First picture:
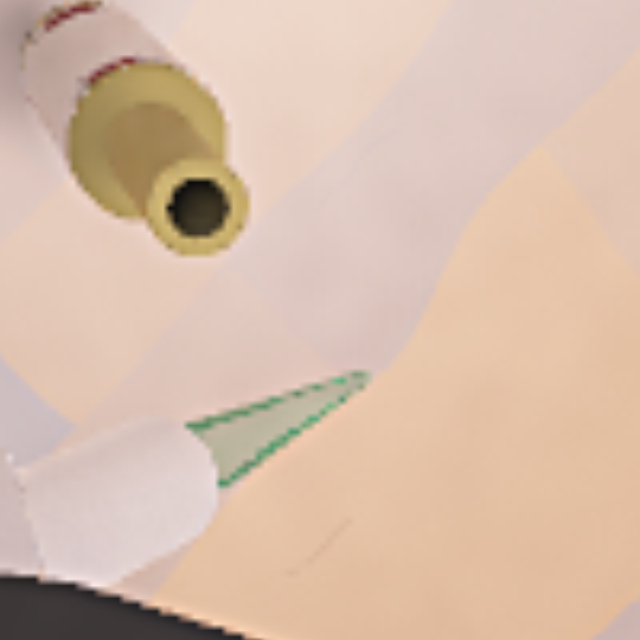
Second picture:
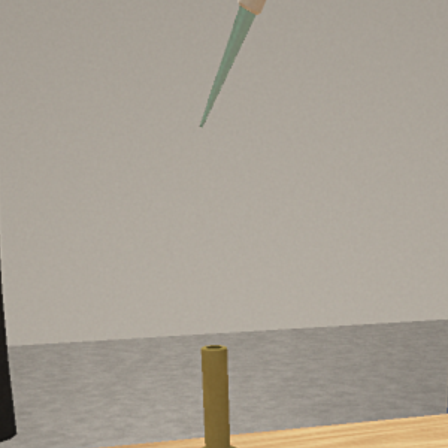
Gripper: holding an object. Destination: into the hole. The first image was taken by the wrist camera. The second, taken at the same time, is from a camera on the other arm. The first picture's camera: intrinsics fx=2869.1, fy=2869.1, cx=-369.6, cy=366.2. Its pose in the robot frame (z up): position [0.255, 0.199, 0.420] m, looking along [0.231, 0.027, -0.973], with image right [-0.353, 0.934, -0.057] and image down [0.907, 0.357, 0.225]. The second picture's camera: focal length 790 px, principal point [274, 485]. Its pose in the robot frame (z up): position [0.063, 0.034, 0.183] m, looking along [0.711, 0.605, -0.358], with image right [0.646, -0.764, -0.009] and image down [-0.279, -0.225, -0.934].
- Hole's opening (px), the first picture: [198, 208]
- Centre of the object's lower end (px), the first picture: [362, 378]
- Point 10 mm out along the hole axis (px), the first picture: [211, 225]
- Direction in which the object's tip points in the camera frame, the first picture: [0.54, -0.16, 0.83]
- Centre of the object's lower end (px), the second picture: [201, 126]
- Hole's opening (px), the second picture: [214, 347]
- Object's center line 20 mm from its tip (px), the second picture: [223, 71]
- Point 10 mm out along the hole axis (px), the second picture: [213, 322]
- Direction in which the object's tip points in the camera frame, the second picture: [-0.44, 0.75, 0.49]
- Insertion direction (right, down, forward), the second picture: [0.01, 0.93, 0.36]
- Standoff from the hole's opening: 80.8 mm
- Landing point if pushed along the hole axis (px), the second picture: [209, 347]
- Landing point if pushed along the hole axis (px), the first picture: [215, 200]

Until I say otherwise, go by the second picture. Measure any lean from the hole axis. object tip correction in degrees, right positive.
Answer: 25

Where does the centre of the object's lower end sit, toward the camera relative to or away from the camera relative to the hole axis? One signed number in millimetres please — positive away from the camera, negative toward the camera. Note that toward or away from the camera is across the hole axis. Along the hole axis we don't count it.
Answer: 0.0

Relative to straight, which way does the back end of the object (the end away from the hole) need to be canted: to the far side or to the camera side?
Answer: Far side
